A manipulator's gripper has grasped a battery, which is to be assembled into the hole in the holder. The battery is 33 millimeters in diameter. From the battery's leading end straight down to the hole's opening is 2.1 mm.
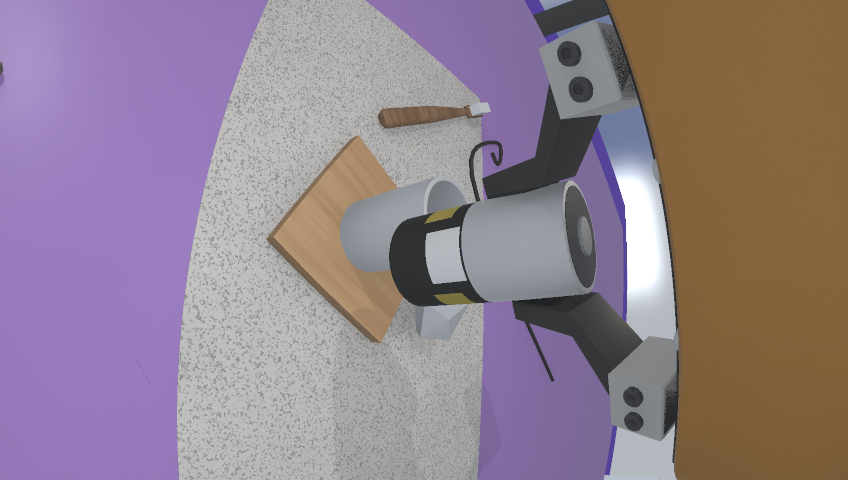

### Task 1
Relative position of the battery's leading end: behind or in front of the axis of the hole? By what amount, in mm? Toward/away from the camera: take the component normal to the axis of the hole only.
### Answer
in front, 29 mm
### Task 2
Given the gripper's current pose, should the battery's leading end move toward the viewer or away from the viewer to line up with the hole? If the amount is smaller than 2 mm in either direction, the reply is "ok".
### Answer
away
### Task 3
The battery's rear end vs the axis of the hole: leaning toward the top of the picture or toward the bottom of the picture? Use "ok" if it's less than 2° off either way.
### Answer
ok
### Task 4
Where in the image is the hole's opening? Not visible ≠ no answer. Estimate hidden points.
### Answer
(451, 217)
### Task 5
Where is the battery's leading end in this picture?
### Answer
(419, 261)
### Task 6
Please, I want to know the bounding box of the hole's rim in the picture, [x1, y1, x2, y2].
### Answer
[427, 180, 471, 256]
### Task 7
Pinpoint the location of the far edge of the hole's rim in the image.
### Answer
(470, 215)
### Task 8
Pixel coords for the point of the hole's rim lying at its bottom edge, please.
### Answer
(458, 255)
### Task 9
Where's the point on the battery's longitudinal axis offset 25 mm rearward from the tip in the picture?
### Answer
(477, 253)
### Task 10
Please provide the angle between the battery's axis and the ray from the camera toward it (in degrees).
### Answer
50.5°
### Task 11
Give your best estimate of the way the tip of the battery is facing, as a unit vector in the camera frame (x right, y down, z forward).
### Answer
[-0.77, 0.15, 0.62]
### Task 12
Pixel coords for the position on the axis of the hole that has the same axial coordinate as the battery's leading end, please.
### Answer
(455, 217)
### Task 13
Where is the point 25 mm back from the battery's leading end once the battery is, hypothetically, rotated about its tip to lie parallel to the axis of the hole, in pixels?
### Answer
(478, 253)
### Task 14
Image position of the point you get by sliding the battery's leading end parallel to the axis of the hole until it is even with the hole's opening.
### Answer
(415, 262)
